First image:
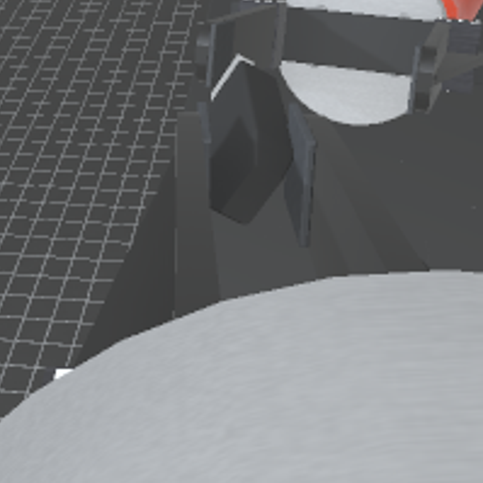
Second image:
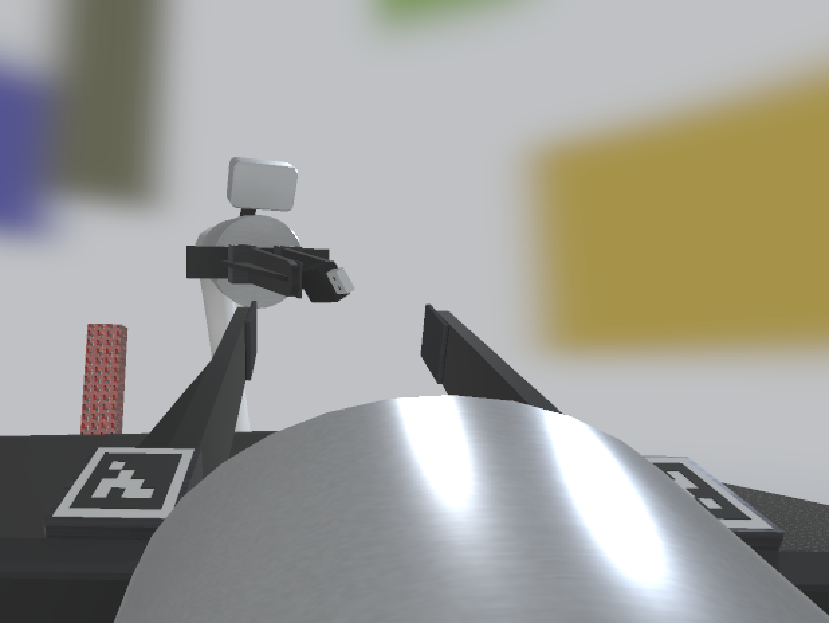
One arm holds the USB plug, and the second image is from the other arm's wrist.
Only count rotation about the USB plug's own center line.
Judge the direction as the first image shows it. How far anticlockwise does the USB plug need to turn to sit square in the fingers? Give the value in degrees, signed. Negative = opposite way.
30
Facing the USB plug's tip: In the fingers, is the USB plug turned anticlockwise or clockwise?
Anticlockwise
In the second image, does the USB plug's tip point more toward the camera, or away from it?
Toward
